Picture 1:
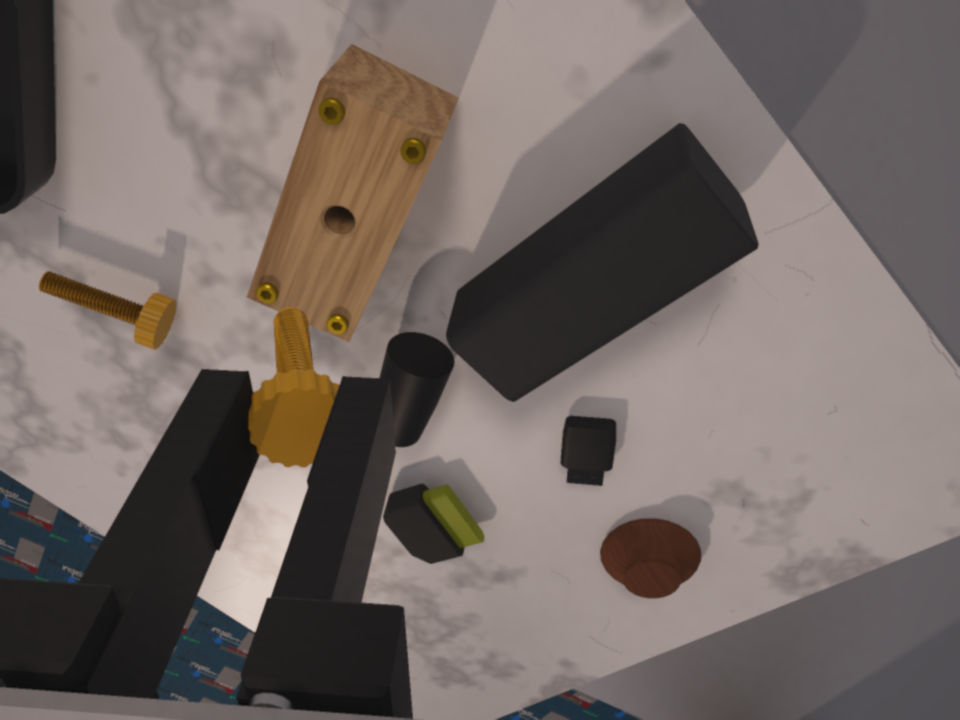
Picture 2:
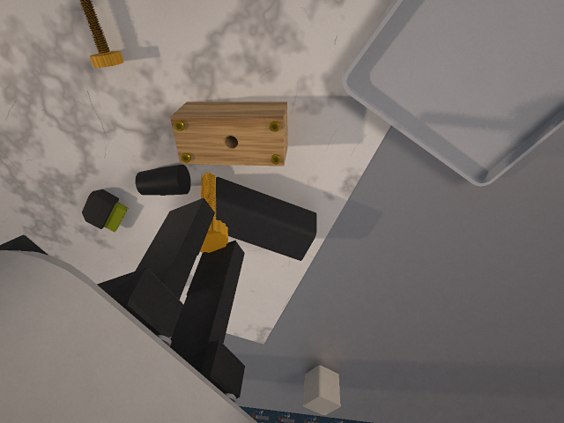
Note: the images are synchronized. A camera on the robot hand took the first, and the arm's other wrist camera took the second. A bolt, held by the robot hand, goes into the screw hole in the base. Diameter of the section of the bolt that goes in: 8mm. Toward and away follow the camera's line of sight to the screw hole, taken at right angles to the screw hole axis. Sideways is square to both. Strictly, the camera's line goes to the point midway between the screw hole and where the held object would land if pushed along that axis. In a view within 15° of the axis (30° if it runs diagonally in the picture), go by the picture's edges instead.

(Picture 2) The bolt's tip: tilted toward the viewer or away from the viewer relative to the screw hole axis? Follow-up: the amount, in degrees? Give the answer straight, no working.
toward, 8°
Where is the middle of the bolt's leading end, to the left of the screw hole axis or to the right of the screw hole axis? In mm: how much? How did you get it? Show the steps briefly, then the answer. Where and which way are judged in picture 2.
Tip at [208, 177], screw hole at [231, 142]
Gap along the axis ≈ 45.5 mm
Pushed straight in, it lands at [227, 144]
Its miss has a component of 2.5 px to the left
Scale that way ≈ 1.55 px/mm
Offset = 2.5 / 1.55 = 1.6 mm
So: left, 1.6 mm
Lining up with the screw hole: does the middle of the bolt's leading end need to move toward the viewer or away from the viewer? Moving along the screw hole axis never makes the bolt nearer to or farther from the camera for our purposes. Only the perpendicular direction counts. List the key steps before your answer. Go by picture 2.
Picture 2: tip at [208, 177], screw hole at [231, 142]
Picture 1: tip at [290, 321], screw hole at [338, 221]
Let g be the gap along the axis, d the offset away from picture 2's camera, and s the offset to the right in picture 2
s ≈ -1.6 mm
In picture 2 it looks 22.7 mm out along the axis: 0.45 g + 0.89 d + 0.01 s = 22.7
In picture 1 it looks 1.5 mm across the axis (right is positive): 0.89 d + 0.45 s = 1.5
Solving: g = 45.5 mm, d = 2.5 mm
So: toward
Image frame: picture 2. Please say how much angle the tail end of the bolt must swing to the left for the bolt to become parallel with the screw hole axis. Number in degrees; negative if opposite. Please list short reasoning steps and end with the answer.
Tip at [208, 177]
30 mm back along its center line: [208, 220]
If it were straight, that would be at [191, 207]
The difference has a component of 20.7 px to the right
At about 2.1 px/mm, that's 20.7 / 2.1 = 9.9 mm
Its tail end leans asin(9.9 / 30) = 19° that way, so its tip points to the left
So: 19
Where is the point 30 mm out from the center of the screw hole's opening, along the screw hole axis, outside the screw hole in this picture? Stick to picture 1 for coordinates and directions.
[308, 276]
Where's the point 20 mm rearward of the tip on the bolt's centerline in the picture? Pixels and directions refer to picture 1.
[294, 366]
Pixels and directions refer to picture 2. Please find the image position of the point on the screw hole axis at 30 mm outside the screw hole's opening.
[220, 163]
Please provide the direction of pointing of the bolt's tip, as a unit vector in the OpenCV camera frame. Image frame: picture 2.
[-0.13, -0.77, 0.62]
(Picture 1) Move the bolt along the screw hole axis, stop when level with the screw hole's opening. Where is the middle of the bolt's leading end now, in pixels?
[339, 231]
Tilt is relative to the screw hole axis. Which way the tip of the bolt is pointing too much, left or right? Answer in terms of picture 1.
It points too much to the left.
